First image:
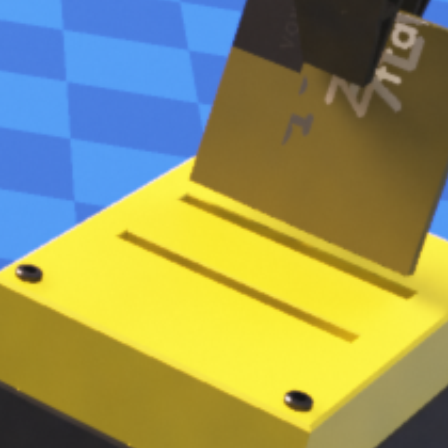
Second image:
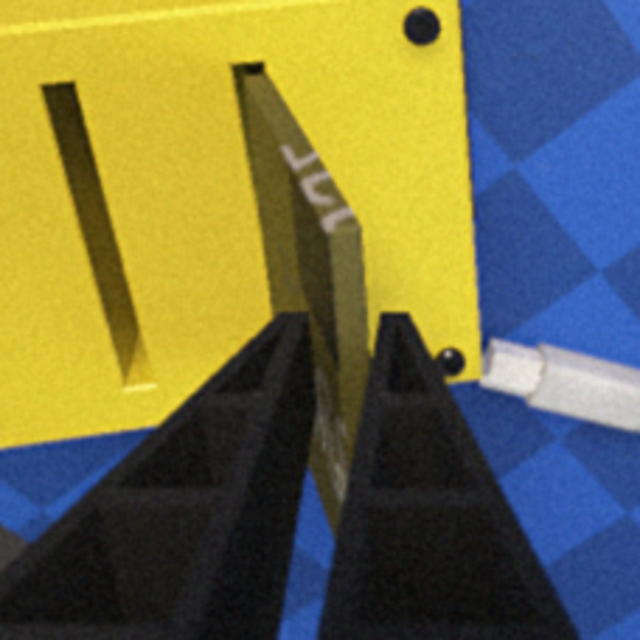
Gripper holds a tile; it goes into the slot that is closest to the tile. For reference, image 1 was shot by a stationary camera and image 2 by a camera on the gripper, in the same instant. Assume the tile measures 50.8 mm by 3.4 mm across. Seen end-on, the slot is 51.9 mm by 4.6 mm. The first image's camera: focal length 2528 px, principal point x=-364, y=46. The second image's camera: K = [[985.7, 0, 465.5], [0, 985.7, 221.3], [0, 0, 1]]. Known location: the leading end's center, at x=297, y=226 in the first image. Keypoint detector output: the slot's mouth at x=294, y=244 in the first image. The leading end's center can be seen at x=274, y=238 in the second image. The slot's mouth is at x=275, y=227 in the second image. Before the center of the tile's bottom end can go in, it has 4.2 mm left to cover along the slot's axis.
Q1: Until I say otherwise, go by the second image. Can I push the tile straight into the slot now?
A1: Not yet. Tilt the tile's rear end 11° to the left and 3° away from the viewer, pivoting on its leading end. Twist it 3° anticlockwise, as seen from its rear end. Then push it straight in.

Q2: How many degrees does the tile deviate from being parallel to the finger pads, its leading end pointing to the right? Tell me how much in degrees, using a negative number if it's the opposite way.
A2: -21
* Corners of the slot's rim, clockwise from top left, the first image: x=178, y=199, x=189, y=192, x=416, y=291, x=406, y=299
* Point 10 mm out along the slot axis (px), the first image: x=305, y=201
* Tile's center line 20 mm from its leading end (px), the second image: x=302, y=305
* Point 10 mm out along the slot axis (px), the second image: x=274, y=259
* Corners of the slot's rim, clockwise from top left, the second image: x=231, y=66, x=264, y=62, x=313, y=363, x=285, y=366
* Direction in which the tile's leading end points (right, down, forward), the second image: [-0.35, -0.42, 0.84]
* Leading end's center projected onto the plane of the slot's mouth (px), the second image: x=274, y=225
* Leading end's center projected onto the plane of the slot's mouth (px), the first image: x=293, y=244
